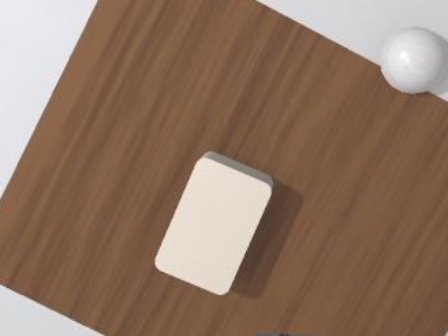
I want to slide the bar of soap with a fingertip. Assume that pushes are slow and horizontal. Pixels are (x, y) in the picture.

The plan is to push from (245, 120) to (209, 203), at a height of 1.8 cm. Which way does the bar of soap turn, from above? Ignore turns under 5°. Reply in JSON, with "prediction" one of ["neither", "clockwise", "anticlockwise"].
{"prediction": "anticlockwise"}
